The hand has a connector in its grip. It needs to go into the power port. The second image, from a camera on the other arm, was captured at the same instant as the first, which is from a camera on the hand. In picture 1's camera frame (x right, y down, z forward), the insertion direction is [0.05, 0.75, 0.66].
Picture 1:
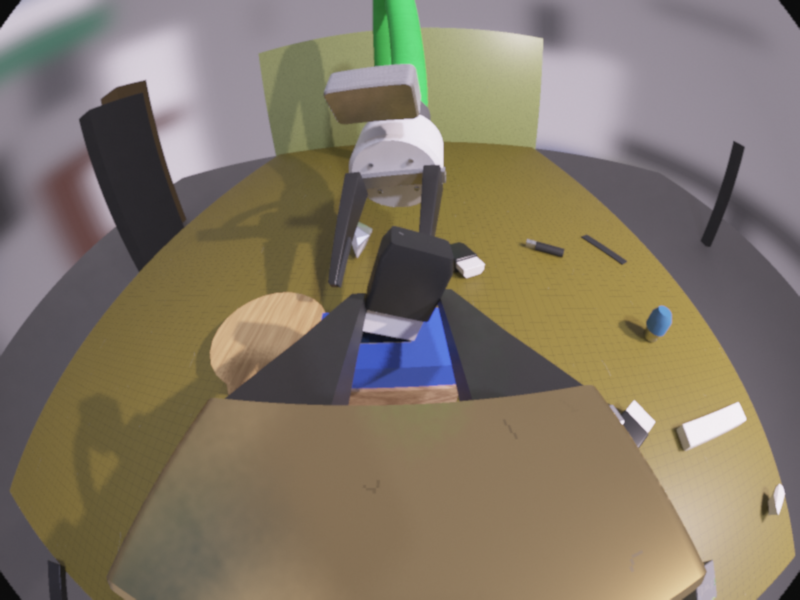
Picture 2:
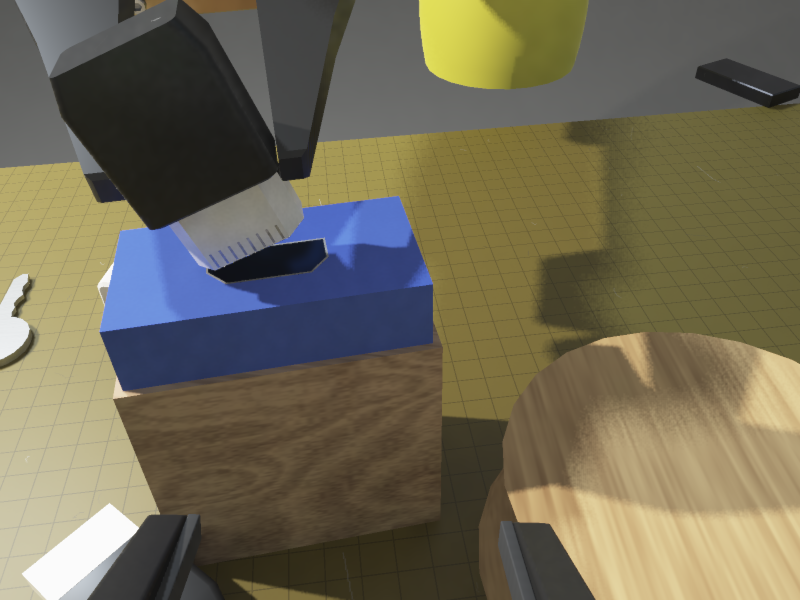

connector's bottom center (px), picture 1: (388, 327)
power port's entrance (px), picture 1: (383, 333)
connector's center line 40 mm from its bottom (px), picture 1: (417, 254)
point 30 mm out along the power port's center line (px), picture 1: (377, 282)
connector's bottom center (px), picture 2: (251, 239)
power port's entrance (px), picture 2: (267, 261)
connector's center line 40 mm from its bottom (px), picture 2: (135, 66)
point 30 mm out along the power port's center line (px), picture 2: (243, 128)
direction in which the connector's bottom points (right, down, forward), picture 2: [0.36, 0.68, 0.64]
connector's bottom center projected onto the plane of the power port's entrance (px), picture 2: (255, 260)
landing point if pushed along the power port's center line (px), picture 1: (389, 334)
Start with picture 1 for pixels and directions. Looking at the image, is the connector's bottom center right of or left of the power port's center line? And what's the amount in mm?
right, 2.4 mm
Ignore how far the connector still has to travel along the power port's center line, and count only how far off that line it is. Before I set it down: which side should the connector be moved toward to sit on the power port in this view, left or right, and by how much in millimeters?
Left, 2.4 millimeters
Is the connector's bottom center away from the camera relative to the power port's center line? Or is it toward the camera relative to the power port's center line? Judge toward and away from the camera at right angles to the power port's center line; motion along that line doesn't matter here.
toward
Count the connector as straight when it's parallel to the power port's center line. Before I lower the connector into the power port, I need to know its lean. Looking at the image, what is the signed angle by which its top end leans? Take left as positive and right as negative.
-20°
